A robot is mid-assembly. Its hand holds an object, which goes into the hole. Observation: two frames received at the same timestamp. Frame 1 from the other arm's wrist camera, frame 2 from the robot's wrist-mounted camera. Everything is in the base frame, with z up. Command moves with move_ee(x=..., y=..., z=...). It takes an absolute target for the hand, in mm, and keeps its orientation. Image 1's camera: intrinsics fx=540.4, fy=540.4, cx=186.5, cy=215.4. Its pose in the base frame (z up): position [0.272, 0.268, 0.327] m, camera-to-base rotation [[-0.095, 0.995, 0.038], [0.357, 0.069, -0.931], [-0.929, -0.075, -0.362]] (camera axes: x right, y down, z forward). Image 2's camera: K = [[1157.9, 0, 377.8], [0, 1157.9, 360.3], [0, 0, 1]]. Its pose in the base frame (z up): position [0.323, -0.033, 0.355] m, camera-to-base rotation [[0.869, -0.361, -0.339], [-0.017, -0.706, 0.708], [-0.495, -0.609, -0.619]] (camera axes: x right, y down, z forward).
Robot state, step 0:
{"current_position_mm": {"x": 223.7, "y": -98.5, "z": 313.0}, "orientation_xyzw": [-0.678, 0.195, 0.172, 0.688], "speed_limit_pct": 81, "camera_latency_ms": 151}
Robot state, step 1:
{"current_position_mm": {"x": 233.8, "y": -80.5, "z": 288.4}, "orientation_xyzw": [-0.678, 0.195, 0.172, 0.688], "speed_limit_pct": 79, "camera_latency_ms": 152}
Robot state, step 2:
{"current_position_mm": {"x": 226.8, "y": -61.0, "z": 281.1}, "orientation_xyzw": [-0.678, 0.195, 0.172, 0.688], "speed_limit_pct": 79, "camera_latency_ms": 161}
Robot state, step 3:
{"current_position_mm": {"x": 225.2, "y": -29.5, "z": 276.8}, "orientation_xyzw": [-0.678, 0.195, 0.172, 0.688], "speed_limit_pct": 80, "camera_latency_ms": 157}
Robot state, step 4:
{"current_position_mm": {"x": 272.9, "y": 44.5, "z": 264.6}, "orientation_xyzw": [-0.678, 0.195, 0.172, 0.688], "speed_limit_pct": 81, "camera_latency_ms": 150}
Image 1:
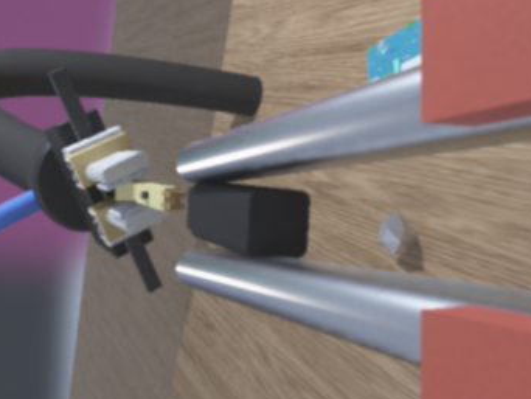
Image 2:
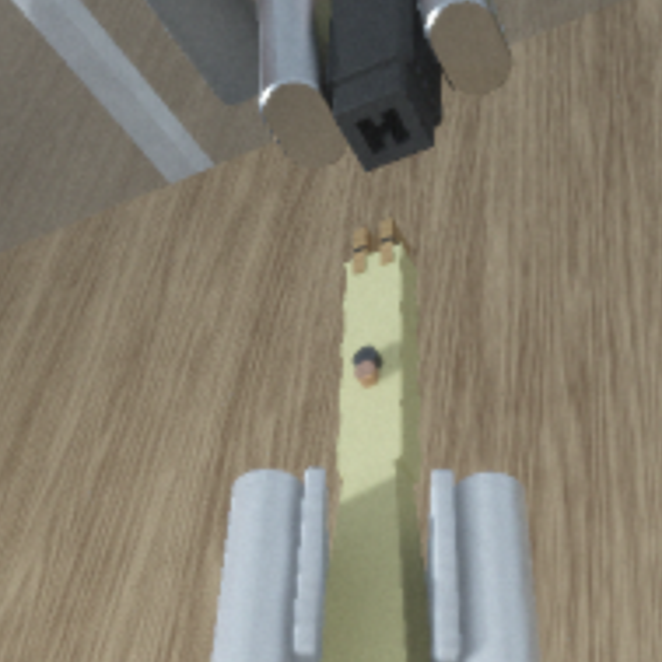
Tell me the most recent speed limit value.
81%

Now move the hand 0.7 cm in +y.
move_ee(x=272.9, y=51.5, z=264.6)

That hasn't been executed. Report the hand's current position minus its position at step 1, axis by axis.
{"x": 39.1, "y": 125.0, "z": -23.8}

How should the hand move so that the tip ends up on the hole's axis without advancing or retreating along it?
move_ee(x=272.9, y=44.5, z=264.6)
